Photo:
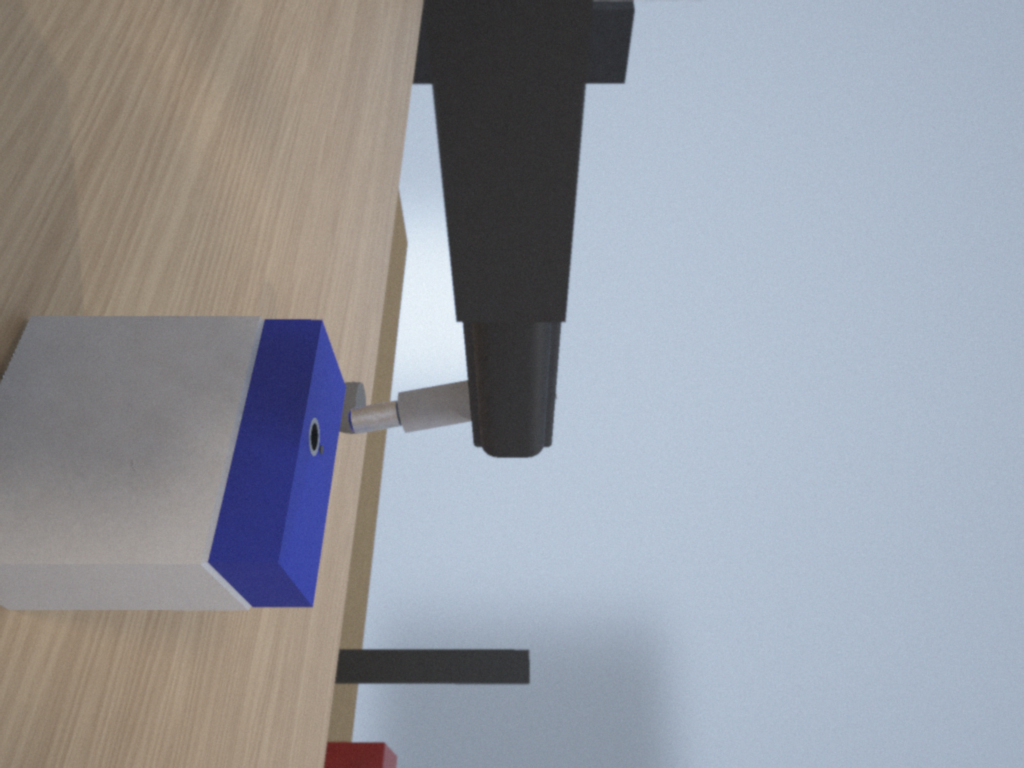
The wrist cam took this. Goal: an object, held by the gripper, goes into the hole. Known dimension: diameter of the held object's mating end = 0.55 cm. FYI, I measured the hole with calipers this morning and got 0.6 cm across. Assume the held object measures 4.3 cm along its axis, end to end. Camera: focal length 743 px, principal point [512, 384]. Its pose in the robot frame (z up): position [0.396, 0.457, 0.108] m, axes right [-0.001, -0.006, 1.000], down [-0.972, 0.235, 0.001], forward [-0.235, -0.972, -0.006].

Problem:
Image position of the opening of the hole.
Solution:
[314, 436]
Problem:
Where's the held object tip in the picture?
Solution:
[351, 421]
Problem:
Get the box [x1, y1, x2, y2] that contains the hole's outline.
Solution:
[310, 422, 318, 450]
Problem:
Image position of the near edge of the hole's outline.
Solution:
[310, 436]
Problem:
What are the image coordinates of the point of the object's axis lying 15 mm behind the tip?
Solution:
[421, 409]
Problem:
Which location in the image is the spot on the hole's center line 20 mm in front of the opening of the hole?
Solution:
[408, 436]
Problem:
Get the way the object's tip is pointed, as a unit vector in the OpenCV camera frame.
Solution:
[-0.98, 0.18, 0.03]
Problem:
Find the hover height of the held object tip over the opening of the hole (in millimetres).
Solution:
8
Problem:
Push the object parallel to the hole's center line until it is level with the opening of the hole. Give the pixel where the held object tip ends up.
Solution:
[311, 421]
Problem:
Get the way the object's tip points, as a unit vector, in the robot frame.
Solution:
[-0.18, 0.02, -0.98]
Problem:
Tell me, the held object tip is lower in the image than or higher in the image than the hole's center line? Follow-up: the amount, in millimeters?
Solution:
3 mm higher
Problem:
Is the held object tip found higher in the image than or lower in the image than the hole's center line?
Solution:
higher
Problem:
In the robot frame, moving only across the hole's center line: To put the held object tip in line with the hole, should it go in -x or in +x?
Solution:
-x
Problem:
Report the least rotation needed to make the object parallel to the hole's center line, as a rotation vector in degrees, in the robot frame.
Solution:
[-1, -10, 0]
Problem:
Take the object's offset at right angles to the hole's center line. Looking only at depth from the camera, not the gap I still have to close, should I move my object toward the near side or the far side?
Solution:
Toward the far side.
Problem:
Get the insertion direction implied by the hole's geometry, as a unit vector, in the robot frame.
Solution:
[0.00, 0.00, -1.00]
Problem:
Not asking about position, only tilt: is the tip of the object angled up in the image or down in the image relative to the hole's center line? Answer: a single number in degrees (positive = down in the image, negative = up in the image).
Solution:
10
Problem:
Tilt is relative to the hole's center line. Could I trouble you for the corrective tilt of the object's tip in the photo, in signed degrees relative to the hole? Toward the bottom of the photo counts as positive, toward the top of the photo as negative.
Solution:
-10°
